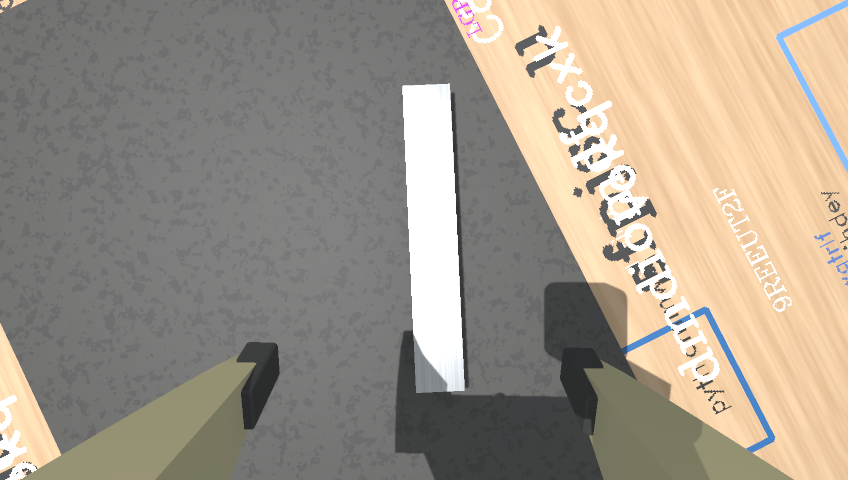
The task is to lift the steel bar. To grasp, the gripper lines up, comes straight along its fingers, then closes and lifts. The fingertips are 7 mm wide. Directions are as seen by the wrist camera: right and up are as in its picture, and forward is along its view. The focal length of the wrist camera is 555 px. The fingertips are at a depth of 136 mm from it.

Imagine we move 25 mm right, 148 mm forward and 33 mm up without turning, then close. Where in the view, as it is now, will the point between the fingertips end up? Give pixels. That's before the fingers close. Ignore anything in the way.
(470, 233)

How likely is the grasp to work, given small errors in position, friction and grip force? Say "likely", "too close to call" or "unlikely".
likely
